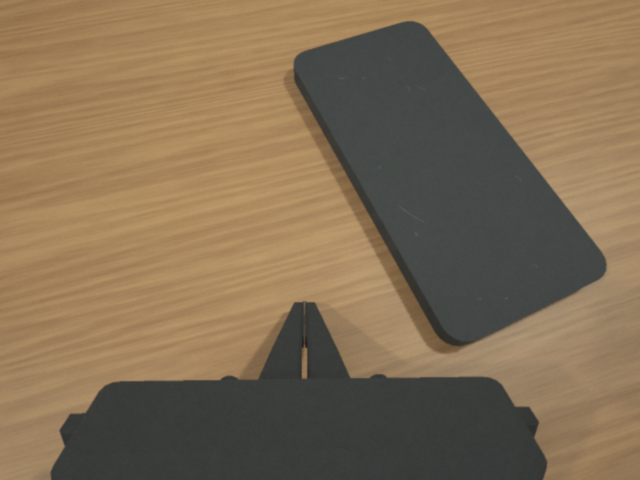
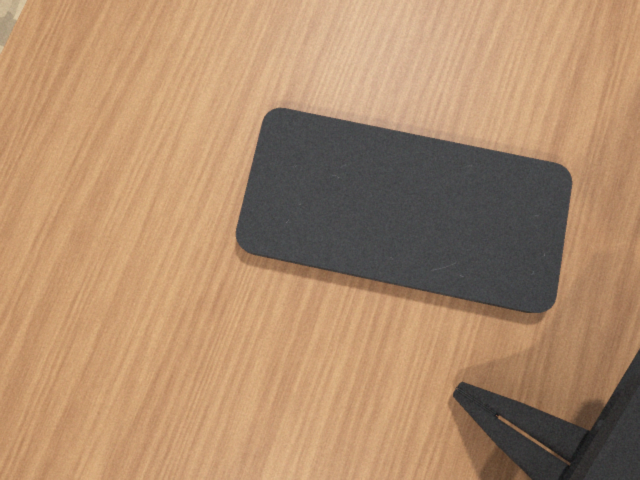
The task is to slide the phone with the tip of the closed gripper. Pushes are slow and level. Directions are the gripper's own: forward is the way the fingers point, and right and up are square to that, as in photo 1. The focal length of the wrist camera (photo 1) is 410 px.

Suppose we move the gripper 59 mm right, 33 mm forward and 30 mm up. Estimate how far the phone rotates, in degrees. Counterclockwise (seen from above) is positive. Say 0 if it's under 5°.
15

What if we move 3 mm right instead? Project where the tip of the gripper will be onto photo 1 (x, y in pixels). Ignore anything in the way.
(312, 306)
